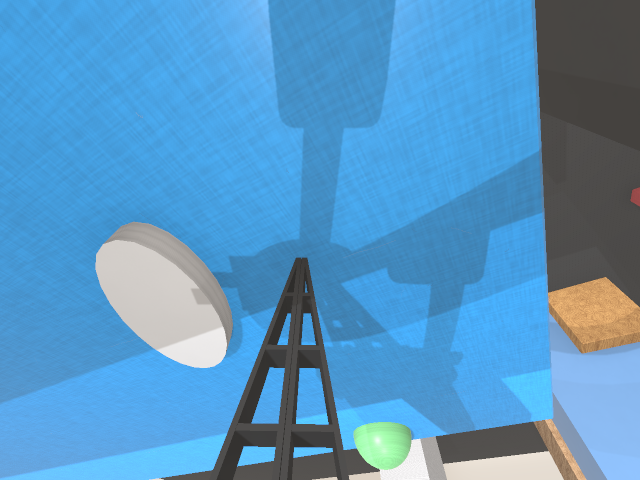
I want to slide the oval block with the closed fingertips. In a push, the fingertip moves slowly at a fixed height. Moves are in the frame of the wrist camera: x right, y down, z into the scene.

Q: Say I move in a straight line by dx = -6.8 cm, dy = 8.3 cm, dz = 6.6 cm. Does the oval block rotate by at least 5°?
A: No.

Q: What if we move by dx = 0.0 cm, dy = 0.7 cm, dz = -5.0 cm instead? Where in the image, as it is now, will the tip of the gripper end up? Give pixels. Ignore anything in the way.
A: (291, 302)

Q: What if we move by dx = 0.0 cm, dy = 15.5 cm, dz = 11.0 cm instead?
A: (310, 427)

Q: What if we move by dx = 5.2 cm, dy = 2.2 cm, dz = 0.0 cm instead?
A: (407, 310)

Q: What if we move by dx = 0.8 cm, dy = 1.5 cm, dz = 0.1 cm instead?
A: (318, 294)
